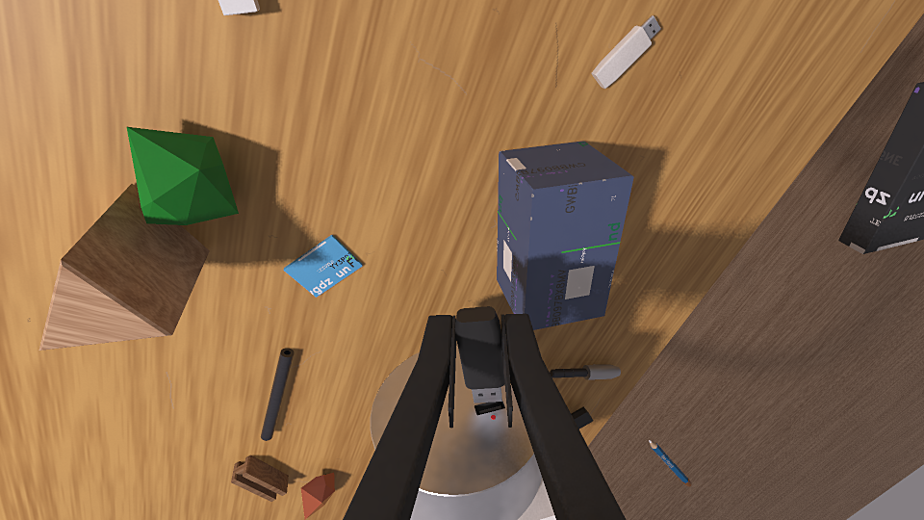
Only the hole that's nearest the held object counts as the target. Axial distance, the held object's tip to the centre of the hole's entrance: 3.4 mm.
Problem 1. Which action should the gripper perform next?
Swing the held object's back end 3 deg to the right, pivoting on its tip. Twist it 14 deg anticlockwise, as seen from its back end. Shift the held object 0.5 mm to the right and 2.0 mm nearer to the camera. Then push it straight in.
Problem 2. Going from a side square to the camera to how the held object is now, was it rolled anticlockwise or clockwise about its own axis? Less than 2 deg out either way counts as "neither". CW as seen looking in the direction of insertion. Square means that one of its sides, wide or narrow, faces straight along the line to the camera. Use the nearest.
clockwise
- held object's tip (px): [487, 398]
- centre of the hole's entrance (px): [489, 406]
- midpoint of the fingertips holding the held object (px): [478, 324]
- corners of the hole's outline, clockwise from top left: [473, 405], [501, 398], [505, 408], [477, 415]
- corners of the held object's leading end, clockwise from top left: [473, 394], [501, 392], [502, 401], [473, 403]
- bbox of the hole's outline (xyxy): [473, 398, 505, 415]
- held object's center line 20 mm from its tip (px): [483, 367]
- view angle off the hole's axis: 36 deg
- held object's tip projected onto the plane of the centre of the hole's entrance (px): [488, 403]
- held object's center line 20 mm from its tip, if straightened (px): [486, 366]
